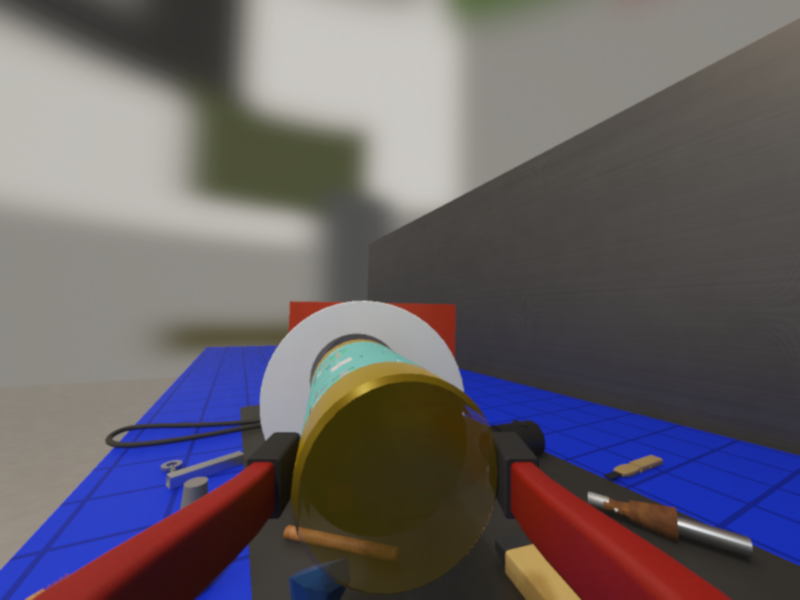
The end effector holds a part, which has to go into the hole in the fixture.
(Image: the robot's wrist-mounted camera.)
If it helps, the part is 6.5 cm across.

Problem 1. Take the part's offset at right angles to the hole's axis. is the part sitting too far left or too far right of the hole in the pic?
too far right
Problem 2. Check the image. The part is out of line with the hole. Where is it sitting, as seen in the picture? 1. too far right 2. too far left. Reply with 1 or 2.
1
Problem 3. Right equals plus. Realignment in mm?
-4.4 mm
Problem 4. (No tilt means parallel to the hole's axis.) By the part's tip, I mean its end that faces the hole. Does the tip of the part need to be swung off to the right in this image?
Yes.
